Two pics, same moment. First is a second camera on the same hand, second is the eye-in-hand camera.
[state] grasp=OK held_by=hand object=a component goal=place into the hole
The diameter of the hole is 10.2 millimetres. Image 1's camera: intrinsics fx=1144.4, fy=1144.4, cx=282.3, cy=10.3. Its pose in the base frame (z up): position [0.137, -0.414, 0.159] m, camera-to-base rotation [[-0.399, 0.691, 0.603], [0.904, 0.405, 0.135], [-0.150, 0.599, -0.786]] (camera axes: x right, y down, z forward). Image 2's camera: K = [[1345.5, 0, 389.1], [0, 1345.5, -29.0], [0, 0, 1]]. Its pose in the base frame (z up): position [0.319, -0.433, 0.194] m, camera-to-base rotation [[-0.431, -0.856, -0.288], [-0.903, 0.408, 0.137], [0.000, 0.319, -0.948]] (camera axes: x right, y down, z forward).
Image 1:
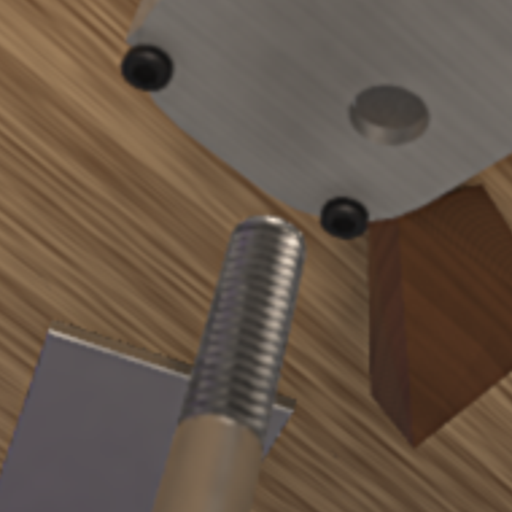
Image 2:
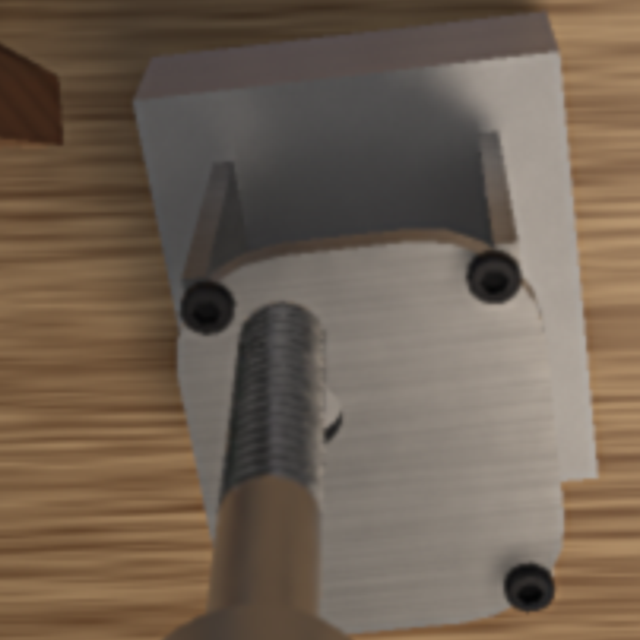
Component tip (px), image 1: (269, 241)
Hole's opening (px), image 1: (388, 115)
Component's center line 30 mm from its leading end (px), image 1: (217, 449)
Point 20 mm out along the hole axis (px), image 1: (375, 235)
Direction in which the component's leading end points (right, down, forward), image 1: [0.17, -0.58, 0.80]
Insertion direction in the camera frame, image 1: [0.15, -0.60, 0.79]
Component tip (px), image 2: (282, 337)
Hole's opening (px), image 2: (301, 415)
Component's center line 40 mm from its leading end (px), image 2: (263, 607)
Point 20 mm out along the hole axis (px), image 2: (290, 528)
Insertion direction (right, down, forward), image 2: [0.00, -0.32, 0.95]
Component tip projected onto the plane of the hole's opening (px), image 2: (289, 283)
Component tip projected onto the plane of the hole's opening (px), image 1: (282, 178)
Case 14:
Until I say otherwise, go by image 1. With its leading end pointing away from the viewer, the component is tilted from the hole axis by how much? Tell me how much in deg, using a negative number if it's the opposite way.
1
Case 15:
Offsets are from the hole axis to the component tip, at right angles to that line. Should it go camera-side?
Yes.
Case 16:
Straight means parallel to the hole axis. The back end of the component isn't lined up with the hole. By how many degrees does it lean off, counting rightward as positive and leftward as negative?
-2°
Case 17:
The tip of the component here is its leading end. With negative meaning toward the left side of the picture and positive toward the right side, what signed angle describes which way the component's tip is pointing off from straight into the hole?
+2°
